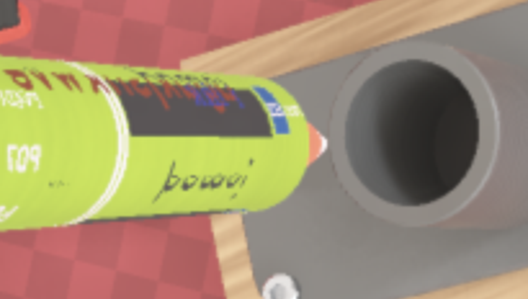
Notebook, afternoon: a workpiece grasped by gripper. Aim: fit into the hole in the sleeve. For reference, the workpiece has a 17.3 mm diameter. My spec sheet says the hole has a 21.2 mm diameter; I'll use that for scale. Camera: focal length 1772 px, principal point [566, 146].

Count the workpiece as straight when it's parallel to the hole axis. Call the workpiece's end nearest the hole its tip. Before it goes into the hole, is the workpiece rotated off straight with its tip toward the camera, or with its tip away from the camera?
It's rotated with its tip away from the camera.
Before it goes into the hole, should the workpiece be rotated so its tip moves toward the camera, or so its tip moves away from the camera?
It should be rotated so its tip moves toward the camera.
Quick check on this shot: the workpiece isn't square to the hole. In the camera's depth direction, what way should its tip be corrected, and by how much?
Toward the camera, 2°
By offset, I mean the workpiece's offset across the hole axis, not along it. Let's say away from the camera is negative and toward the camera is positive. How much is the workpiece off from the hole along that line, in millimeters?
-8.5 mm
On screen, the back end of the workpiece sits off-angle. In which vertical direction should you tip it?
Up
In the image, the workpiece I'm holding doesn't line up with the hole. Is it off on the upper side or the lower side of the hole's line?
lower
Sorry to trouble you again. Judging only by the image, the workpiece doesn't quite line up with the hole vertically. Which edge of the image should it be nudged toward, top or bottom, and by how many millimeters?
Top, 3.3 mm
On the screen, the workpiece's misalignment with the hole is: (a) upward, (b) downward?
(b) downward
